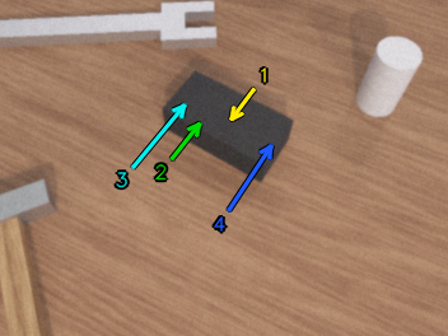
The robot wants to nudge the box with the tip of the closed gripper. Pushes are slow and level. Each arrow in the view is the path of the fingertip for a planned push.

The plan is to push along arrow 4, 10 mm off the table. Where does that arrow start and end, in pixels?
From (229, 209) to (270, 146)

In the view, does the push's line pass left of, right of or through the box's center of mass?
Right of it

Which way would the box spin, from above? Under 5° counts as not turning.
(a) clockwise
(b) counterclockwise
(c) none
b
